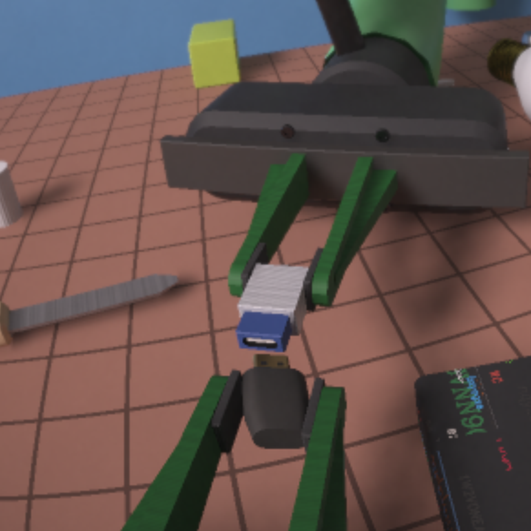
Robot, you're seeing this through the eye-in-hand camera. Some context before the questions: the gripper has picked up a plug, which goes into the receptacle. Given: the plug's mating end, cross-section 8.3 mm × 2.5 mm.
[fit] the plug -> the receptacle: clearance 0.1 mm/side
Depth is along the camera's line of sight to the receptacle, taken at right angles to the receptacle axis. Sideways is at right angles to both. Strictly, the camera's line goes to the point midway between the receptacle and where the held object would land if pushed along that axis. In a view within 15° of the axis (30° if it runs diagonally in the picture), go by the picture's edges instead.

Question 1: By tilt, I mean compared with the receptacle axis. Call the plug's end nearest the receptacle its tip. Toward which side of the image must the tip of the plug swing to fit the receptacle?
Right
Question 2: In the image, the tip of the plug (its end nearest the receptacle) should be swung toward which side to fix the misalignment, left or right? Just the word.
right
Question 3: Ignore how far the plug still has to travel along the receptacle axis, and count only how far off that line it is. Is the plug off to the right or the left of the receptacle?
It's off to the right.
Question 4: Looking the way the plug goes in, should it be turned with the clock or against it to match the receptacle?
Against it
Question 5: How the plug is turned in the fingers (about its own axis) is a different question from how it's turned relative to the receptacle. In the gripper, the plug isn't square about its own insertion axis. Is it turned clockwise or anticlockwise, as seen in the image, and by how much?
clockwise, 14°
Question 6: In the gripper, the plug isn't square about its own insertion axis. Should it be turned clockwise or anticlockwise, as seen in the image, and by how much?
anticlockwise, 14°
